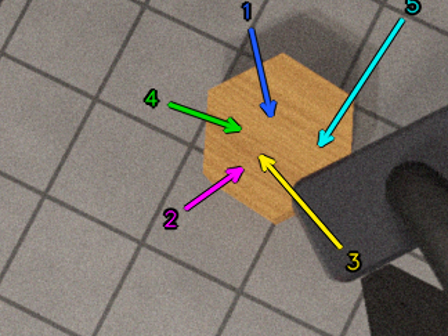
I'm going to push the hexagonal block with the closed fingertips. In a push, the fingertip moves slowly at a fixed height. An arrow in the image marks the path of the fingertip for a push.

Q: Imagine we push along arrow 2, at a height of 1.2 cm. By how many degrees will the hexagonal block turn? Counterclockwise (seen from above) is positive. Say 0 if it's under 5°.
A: 0

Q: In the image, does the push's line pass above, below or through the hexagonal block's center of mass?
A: Through it

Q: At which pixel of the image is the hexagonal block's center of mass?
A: (279, 142)

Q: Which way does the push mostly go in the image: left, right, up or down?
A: right

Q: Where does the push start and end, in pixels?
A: From (186, 208) to (240, 169)
